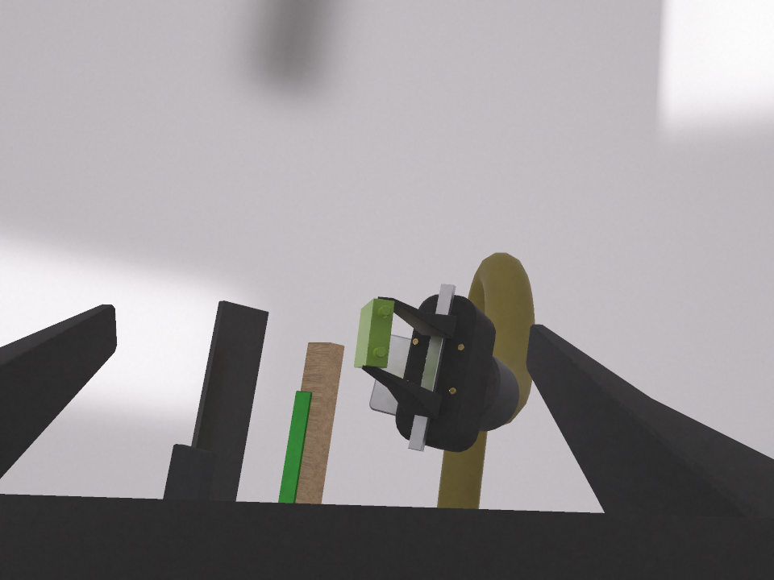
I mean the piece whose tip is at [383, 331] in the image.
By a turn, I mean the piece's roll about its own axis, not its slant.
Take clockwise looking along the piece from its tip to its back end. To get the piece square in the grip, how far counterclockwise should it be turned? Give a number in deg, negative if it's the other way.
-6.4
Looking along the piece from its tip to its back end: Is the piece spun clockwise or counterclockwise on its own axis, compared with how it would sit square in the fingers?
counterclockwise
